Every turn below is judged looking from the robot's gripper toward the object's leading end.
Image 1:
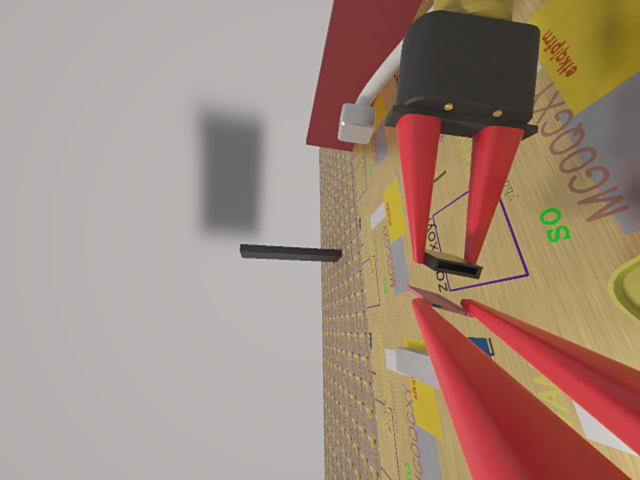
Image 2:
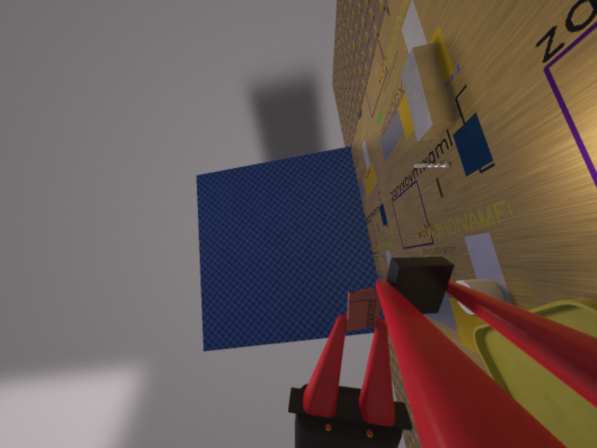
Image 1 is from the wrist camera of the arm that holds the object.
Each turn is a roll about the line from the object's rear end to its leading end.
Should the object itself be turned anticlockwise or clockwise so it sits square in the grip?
anticlockwise
